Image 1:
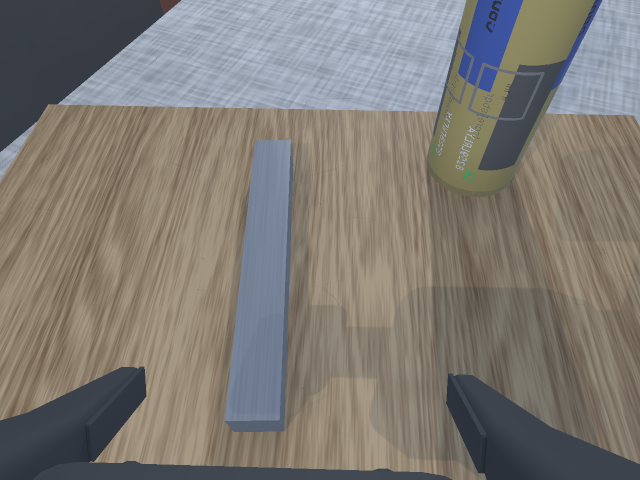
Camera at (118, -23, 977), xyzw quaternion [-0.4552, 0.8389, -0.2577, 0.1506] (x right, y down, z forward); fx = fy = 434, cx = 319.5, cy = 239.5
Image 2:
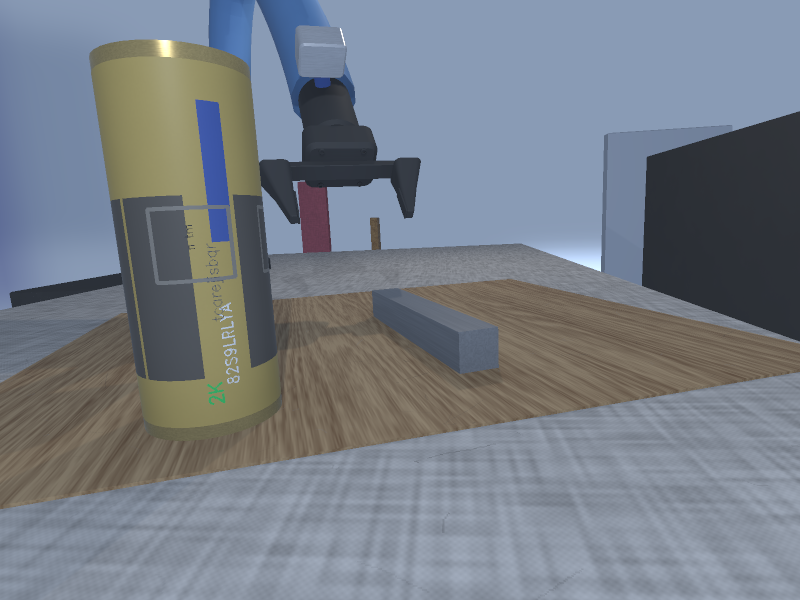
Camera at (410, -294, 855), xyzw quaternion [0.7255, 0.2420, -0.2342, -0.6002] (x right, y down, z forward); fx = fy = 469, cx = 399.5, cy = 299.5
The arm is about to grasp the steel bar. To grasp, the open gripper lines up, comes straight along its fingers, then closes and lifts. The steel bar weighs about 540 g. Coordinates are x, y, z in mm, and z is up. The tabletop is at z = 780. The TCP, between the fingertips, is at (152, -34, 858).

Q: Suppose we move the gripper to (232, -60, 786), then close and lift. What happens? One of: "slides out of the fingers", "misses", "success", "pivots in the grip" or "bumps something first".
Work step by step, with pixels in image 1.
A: Open fingertips: (189, 266) and (347, 268)
Their height above the table: 6 mm
Way in: clear.
The fingers overlap it by 25 mm from their tips.
Width at the pads: 21 mm
Once gripped, the pads press on it head-on.
Weight: about 540 g
Center of mass: (267, 262)
The pads can hold that.
Answer: success
